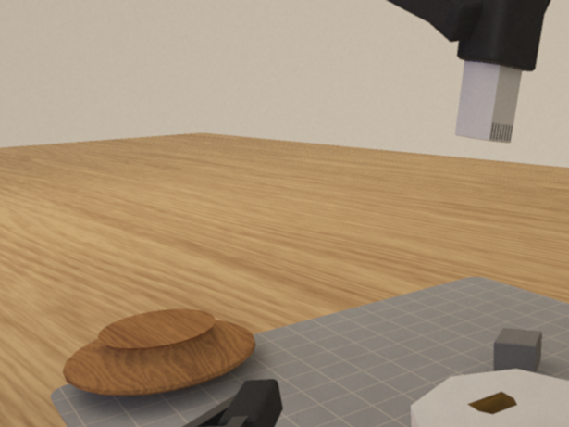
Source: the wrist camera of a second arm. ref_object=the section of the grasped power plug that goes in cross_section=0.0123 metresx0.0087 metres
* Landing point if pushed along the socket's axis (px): (483, 396)

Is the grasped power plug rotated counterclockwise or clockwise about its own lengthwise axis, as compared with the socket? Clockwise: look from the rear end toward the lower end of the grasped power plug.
Counterclockwise

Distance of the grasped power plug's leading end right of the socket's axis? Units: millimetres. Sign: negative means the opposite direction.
-3.2

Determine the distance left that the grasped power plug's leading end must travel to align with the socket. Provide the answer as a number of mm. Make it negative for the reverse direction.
-3.2
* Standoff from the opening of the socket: 68.2 mm

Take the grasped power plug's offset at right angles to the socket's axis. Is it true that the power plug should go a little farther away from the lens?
No

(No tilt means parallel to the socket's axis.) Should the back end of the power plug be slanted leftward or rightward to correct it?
It should be slanted leftward.

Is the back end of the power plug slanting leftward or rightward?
It slants rightward.
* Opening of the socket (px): (494, 403)
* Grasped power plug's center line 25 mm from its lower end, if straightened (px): (486, 18)
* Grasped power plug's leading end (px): (485, 139)

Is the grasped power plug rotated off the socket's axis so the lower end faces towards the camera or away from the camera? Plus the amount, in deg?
Towards, 3°

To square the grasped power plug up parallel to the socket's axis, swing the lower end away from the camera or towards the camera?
Away
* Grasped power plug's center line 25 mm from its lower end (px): (502, 20)
